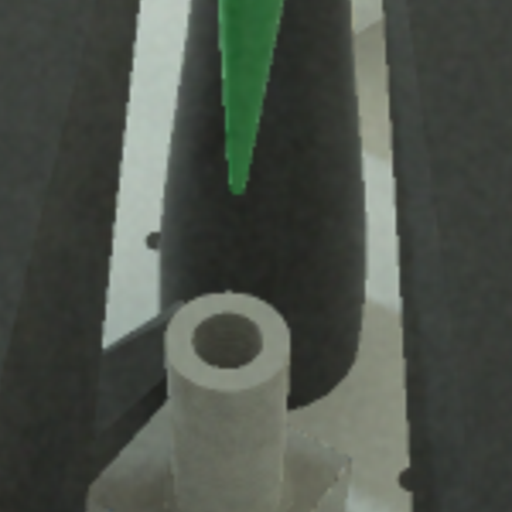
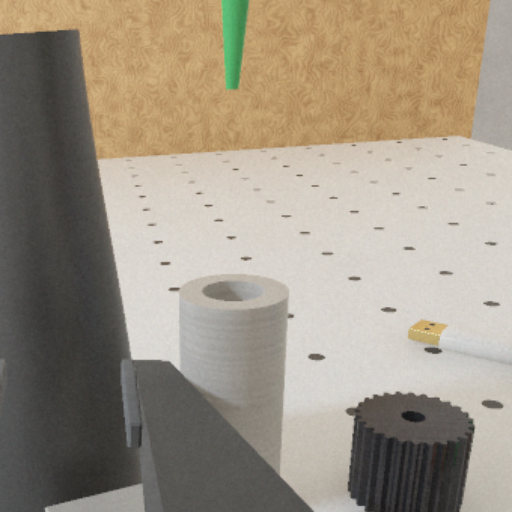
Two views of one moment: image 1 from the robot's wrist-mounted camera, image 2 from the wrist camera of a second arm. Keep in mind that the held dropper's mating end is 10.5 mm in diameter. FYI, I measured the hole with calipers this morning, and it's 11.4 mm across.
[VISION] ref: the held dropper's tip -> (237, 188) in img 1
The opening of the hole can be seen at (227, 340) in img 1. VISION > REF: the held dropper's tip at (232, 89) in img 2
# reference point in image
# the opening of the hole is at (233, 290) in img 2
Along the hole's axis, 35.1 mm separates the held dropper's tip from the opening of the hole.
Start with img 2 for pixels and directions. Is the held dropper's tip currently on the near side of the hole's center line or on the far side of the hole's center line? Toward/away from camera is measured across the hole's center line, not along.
far side
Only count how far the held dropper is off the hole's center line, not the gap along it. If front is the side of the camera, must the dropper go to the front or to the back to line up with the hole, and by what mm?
To the front, 2 mm.
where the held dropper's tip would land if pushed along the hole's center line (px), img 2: (229, 287)
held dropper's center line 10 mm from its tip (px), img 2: (234, 24)
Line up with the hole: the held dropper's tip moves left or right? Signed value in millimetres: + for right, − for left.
1
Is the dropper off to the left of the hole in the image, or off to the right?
It's off to the left.
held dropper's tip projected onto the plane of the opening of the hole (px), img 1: (235, 332)
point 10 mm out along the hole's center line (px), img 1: (227, 303)
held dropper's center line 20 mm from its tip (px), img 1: (244, 88)
